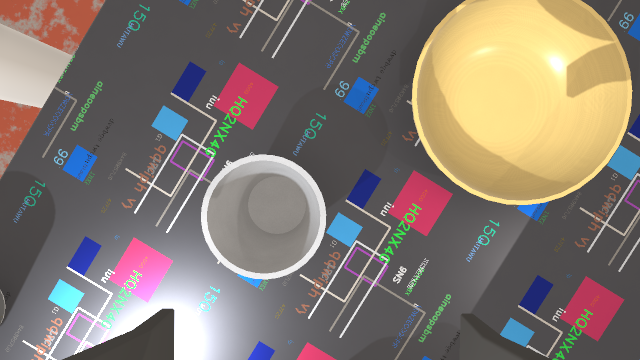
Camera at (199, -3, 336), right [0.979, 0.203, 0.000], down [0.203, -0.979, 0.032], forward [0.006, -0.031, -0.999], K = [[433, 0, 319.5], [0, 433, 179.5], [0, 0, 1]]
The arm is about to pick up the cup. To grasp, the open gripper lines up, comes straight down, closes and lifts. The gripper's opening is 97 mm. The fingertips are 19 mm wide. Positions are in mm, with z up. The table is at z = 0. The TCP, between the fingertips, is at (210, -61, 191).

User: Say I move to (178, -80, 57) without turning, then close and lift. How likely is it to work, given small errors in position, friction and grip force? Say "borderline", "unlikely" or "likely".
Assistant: unlikely

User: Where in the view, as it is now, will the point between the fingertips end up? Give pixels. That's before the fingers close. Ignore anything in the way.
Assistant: (263, 275)
